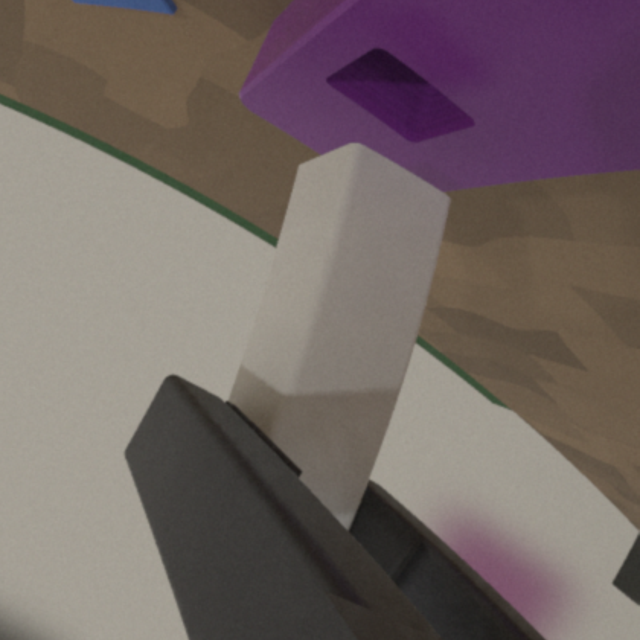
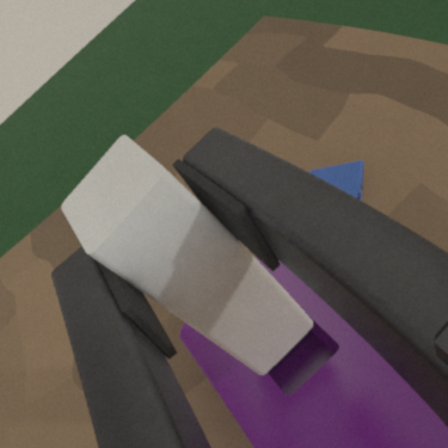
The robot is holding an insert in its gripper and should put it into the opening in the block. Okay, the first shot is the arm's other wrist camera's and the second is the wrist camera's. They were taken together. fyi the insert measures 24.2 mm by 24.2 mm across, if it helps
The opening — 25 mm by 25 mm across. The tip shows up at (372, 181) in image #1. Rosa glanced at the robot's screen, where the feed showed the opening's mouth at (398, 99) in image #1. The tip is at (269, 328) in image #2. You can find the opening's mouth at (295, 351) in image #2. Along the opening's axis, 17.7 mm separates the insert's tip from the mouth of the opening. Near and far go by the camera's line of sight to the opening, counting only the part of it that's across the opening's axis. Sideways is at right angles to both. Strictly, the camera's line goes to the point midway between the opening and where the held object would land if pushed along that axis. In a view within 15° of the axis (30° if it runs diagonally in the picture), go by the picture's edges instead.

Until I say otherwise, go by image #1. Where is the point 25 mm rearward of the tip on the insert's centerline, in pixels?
(342, 297)
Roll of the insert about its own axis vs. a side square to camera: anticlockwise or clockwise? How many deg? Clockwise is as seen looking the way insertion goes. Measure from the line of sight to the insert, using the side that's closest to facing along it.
30° clockwise
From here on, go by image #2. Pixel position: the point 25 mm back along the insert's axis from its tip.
(236, 299)
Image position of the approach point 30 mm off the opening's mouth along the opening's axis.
(269, 308)
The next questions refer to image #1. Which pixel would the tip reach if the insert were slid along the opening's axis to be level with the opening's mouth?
(401, 111)
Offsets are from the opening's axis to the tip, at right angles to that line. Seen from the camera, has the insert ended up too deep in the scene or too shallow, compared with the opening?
Too deep
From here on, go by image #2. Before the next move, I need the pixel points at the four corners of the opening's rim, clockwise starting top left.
(252, 354), (301, 308), (341, 346), (287, 397)
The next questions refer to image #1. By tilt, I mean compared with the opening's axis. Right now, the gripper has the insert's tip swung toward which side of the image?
Left
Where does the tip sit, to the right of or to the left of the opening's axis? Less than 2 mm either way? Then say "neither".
neither
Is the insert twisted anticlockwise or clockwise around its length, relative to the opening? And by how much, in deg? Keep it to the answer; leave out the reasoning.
3° clockwise
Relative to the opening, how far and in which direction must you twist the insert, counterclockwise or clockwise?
Twist it 3° counterclockwise.
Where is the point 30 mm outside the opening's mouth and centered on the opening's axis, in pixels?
(345, 223)
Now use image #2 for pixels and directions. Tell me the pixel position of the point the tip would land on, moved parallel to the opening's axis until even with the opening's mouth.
(284, 352)
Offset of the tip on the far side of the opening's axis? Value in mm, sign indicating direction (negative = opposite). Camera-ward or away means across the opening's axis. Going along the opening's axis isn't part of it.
2.8
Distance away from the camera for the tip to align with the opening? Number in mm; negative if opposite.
-2.8
